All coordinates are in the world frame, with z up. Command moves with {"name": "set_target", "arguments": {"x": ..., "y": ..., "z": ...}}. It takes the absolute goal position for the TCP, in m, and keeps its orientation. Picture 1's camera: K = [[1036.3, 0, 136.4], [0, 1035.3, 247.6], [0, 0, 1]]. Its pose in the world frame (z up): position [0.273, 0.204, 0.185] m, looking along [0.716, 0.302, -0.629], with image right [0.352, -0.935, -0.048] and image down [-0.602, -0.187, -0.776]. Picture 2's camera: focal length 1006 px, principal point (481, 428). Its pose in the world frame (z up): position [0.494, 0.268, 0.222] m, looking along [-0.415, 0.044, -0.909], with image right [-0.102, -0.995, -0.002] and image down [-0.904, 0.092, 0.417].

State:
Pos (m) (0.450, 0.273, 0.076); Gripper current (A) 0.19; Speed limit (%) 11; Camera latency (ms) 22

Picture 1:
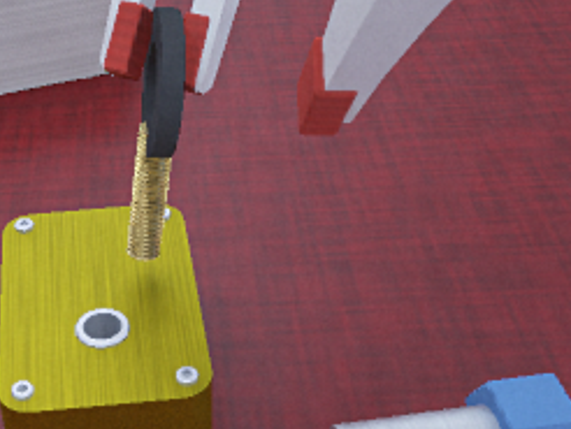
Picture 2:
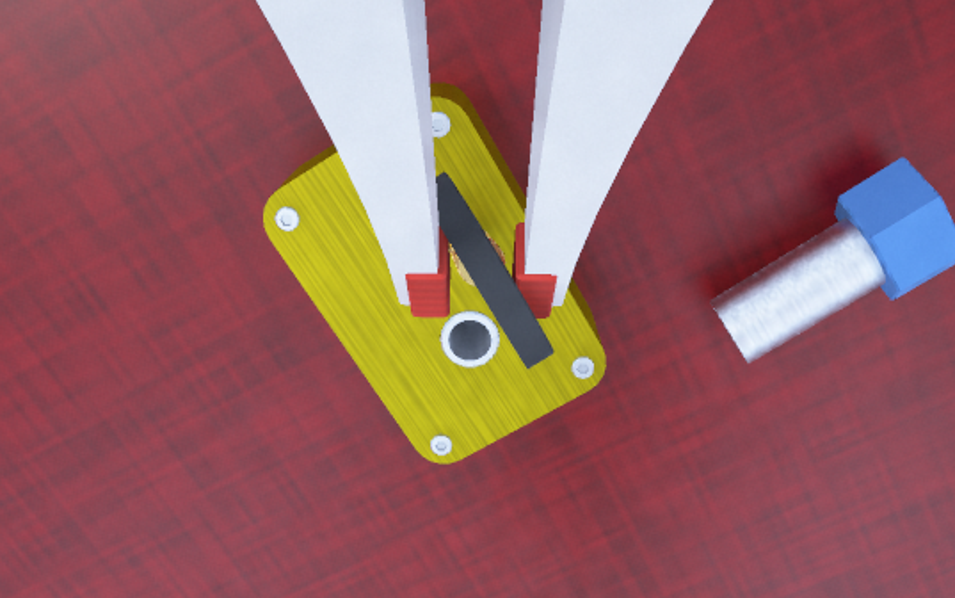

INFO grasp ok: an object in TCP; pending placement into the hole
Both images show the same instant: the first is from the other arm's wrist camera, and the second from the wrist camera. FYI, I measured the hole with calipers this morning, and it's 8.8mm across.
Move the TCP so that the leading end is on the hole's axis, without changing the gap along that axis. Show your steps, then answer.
Now at (0.450, 0.273, 0.076)
Move by (-0.021, 0.002, 0.000)
x: 0.450 - 0.021 = 0.429
y: 0.273 + 0.002 = 0.275
z: 0.076 + 0.000 = 0.076
Final answer: {"name": "set_target", "arguments": {"x": 0.429, "y": 0.275, "z": 0.076}}
